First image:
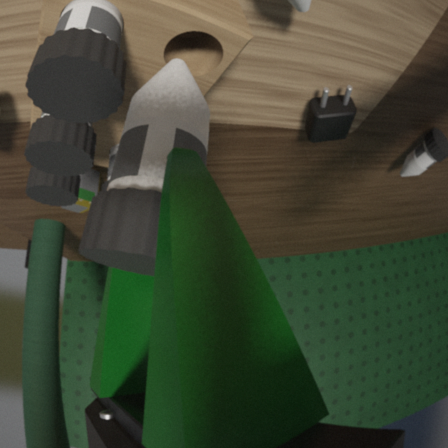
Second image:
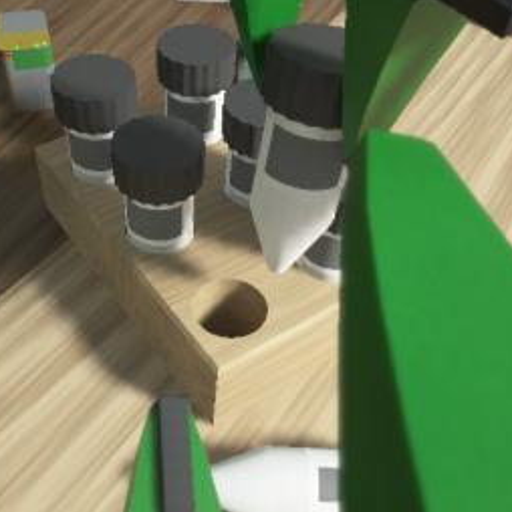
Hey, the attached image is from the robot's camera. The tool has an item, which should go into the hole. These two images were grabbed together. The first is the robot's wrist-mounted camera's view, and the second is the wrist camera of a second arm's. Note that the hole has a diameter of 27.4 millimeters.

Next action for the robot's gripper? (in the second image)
Swing the item's back end 4° left and 8° closer to the camera, pivoting on its leading end. Move the item 14 mm left and 3 mm closer to the camera. Then push it straight in.
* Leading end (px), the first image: (177, 65)
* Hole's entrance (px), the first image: (193, 54)
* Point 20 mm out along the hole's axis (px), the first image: (197, 85)
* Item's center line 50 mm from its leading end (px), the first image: (157, 183)
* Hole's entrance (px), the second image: (229, 307)
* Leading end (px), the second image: (276, 266)
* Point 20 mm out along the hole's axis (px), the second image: (233, 269)
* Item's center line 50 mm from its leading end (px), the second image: (311, 131)
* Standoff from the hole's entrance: 21 mm
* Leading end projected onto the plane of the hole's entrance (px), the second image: (269, 305)
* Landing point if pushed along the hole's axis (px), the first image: (174, 34)
